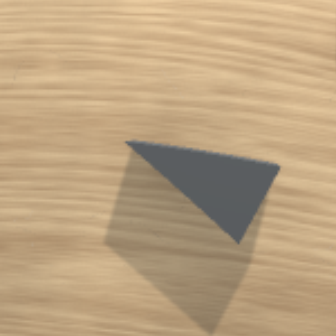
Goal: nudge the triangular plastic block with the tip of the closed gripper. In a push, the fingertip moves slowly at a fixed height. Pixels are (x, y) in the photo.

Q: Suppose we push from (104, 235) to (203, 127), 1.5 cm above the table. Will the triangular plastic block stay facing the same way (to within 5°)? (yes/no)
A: no
